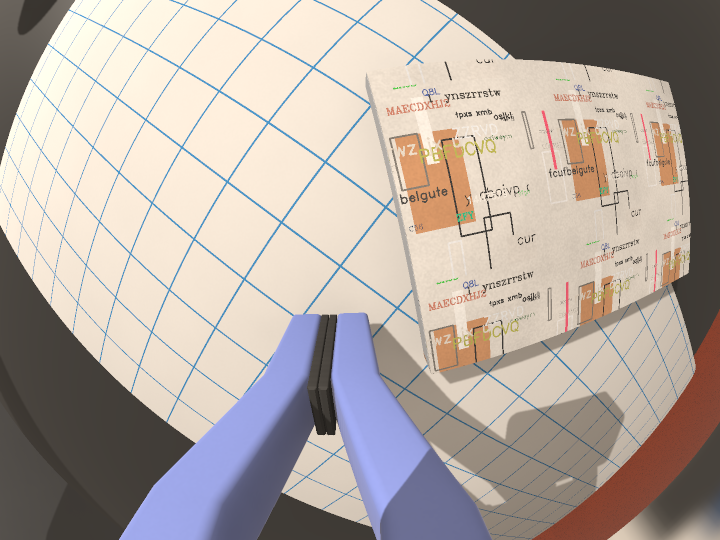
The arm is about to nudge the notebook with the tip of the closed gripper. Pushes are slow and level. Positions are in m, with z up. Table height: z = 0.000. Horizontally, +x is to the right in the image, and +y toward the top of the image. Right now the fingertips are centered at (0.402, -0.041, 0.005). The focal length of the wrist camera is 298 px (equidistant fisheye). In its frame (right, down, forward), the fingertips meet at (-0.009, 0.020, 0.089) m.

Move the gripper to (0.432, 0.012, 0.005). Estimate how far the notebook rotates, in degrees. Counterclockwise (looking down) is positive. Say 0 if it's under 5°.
-17

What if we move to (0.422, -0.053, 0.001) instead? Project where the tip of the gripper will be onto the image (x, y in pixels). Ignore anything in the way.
(394, 362)

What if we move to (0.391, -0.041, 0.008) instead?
(294, 341)

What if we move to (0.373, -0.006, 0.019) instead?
(211, 226)

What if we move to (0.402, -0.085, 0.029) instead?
(332, 490)
